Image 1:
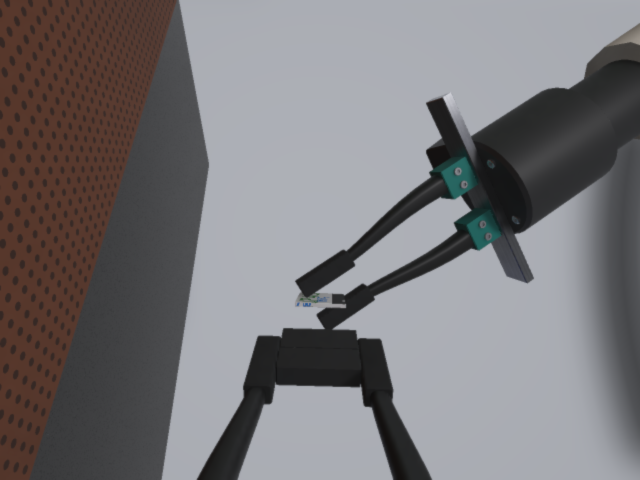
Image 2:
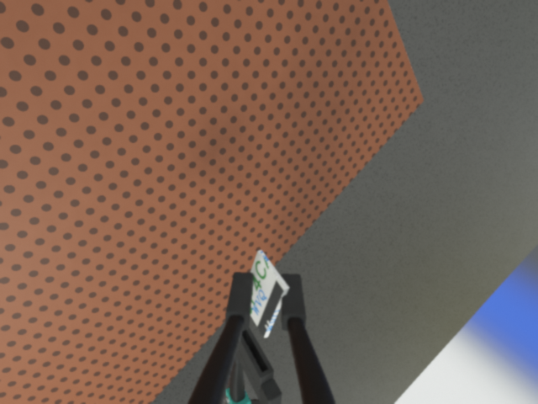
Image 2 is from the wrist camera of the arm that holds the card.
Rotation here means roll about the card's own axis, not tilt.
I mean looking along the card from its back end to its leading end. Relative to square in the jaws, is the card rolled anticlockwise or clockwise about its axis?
Anticlockwise
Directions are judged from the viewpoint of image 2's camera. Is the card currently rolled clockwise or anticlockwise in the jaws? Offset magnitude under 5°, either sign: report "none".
Anticlockwise
